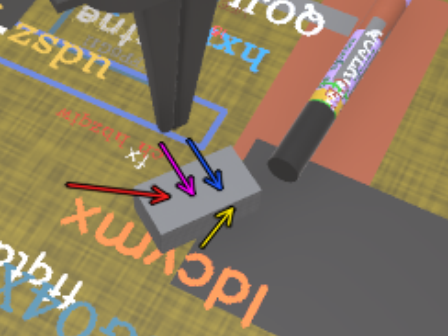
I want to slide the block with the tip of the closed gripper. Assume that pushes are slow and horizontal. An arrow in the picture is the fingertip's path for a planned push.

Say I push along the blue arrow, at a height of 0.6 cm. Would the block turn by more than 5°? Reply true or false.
true
